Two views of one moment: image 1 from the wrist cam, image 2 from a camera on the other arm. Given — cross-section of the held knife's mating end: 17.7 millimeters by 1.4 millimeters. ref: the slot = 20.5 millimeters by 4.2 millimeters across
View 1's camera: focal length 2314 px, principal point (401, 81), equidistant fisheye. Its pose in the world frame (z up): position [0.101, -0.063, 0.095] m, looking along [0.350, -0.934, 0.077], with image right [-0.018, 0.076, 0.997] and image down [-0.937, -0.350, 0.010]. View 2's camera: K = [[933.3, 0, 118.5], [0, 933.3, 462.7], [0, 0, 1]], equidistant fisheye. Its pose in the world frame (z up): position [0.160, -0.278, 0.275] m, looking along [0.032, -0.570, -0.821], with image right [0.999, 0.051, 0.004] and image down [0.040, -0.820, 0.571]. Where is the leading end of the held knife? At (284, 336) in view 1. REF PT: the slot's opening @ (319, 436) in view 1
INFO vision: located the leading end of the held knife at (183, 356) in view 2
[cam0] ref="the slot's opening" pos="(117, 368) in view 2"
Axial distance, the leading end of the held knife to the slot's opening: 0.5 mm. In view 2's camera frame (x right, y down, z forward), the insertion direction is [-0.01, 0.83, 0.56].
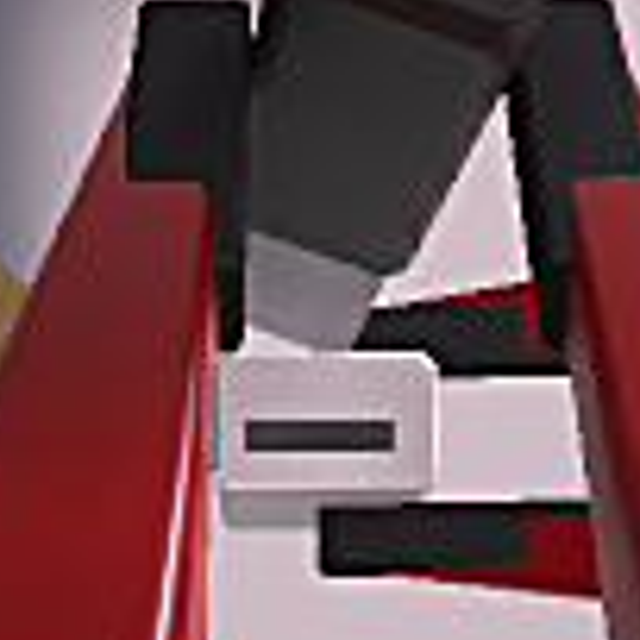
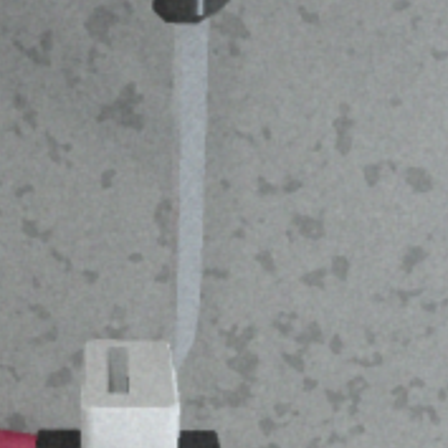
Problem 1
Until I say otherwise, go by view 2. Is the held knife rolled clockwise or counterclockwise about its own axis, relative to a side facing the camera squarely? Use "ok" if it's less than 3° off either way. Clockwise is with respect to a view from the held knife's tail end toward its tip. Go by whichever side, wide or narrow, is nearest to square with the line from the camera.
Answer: Clockwise

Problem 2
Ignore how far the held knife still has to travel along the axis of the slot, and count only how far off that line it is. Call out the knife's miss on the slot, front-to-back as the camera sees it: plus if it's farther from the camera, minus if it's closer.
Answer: +5.4 mm

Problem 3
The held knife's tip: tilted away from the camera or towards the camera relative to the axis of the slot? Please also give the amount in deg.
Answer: Away, 3°

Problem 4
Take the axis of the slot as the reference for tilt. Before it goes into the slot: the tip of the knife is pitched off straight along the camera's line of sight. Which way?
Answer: Away from the lens

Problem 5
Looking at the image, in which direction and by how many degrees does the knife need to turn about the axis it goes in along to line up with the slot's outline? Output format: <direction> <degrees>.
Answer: counterclockwise 20

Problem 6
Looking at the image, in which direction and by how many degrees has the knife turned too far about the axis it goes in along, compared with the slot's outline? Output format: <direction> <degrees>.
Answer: clockwise 20

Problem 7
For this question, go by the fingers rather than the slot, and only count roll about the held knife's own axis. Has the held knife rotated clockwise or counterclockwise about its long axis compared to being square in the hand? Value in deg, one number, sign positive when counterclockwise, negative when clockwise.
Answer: -20

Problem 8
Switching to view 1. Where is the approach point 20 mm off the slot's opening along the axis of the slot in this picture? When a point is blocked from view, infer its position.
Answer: (322, 410)

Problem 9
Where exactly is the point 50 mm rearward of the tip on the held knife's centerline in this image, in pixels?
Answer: (311, 256)

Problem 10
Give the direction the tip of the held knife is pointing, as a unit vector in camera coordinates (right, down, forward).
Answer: [-0.11, 0.29, 0.95]

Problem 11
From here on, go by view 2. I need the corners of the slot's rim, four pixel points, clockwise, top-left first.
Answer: (107, 346), (127, 346), (129, 393), (107, 393)

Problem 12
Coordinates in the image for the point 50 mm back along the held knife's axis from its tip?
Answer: (190, 124)

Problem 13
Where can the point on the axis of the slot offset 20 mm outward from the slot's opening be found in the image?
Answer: (119, 278)

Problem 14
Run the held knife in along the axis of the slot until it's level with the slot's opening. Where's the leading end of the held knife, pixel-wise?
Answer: (183, 359)

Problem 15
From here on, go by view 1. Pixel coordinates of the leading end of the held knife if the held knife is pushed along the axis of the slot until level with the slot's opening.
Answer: (284, 337)
